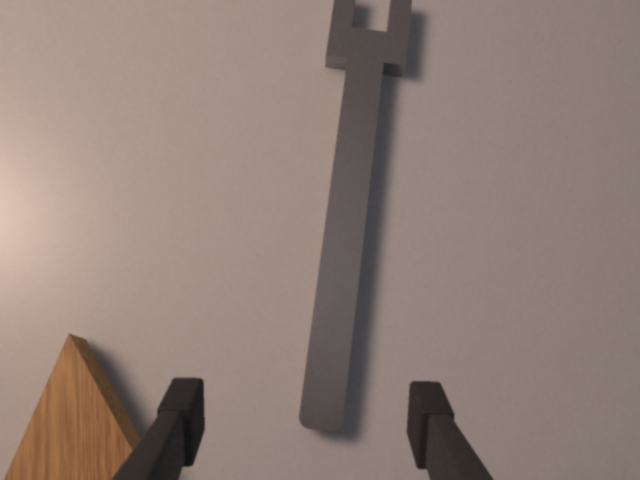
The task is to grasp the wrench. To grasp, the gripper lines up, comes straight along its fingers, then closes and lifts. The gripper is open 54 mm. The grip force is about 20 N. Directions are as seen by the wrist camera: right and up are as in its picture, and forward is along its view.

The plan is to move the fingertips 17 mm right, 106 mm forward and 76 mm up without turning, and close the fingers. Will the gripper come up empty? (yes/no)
no

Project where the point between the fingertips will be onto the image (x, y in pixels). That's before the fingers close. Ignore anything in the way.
(349, 168)
